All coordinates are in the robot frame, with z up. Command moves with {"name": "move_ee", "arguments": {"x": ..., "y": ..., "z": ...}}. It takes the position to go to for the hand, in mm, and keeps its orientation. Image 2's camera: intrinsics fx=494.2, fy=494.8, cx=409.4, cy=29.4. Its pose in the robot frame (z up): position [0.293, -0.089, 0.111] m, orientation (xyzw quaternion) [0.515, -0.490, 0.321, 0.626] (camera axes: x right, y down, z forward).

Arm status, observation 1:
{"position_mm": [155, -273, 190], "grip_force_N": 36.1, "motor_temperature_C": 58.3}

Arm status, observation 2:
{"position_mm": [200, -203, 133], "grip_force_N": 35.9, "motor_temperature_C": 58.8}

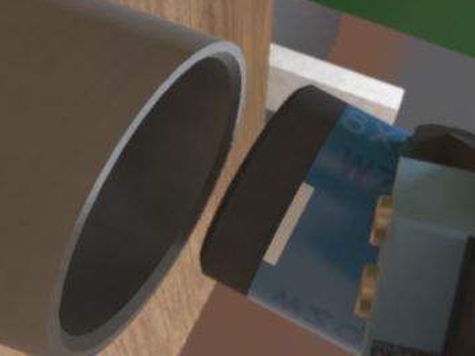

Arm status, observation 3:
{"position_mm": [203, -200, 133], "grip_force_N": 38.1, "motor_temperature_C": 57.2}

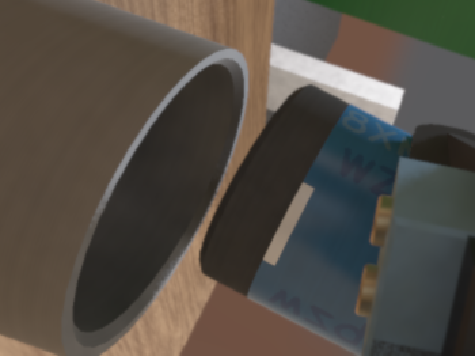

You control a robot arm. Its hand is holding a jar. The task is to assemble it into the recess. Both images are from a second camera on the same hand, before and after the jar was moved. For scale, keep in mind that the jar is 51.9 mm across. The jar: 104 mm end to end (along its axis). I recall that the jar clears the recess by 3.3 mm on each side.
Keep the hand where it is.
{"name": "move_ee", "arguments": {"x": 203, "y": -200, "z": 133}}

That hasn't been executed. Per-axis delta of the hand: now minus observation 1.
[48, 73, -57]

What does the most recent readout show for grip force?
38.1 N
